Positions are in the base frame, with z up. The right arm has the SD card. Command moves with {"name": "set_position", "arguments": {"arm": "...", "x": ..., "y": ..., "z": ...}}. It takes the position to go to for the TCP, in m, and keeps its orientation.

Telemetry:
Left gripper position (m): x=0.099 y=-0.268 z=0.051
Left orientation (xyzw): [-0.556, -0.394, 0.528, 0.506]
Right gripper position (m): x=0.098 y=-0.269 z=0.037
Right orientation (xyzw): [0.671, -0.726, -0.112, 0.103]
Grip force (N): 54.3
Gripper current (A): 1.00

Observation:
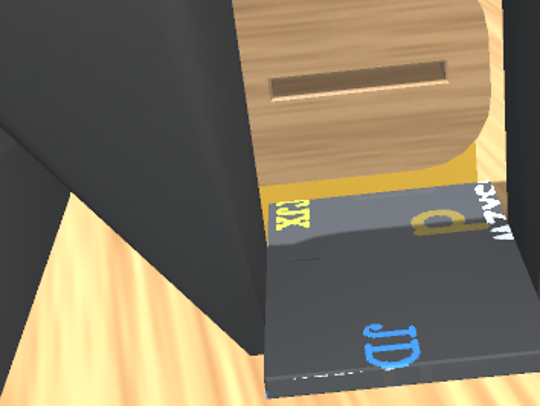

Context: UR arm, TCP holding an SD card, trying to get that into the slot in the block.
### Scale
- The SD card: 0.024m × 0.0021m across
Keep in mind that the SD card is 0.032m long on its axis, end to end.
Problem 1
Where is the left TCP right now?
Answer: x=0.099 y=-0.268 z=0.051
